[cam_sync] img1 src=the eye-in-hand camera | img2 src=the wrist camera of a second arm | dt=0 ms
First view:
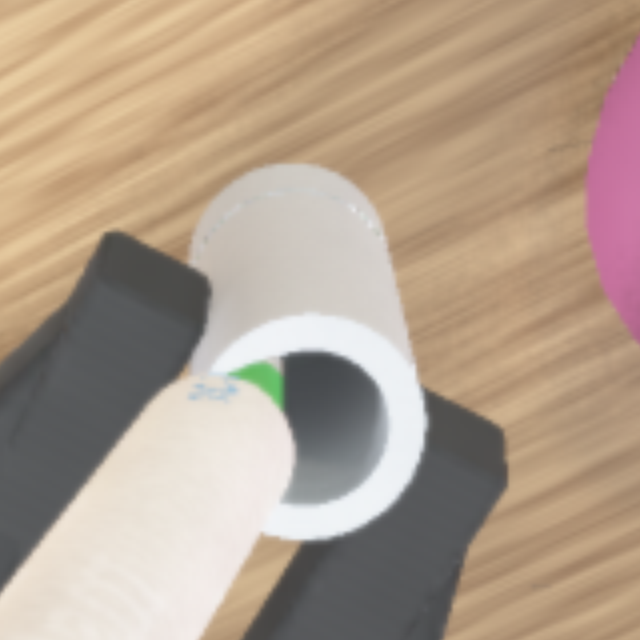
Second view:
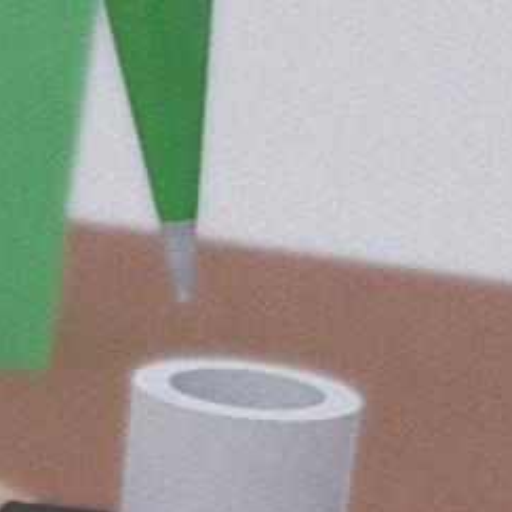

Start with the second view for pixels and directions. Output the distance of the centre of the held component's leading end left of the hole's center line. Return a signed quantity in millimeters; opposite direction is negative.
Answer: 5.0
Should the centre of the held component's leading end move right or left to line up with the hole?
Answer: right
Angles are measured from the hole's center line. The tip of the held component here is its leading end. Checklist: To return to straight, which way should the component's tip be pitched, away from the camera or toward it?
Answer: The tip should be pitched 2.8° toward the camera.
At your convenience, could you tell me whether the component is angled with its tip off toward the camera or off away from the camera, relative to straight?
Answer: Away
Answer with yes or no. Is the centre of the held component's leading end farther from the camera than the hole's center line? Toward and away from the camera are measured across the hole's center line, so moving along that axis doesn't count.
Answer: yes
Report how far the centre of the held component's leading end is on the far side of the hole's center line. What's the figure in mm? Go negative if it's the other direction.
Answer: 4.3
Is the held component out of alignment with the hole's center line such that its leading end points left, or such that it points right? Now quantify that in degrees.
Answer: right, 10.5°
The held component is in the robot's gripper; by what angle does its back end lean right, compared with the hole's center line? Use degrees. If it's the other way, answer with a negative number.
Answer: -10.5
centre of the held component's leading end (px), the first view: (274, 362)
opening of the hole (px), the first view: (307, 428)
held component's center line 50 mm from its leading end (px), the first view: (128, 578)
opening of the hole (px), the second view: (247, 388)
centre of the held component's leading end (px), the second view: (185, 300)
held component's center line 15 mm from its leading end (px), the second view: (166, 85)
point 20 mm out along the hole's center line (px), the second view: (281, 96)
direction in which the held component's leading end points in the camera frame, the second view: [0.08, 0.92, 0.38]
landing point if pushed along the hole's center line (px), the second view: (178, 366)
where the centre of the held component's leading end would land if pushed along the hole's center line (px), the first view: (272, 343)
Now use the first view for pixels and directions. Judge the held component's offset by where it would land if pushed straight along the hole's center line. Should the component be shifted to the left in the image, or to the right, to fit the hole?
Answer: It should be shifted to the right.
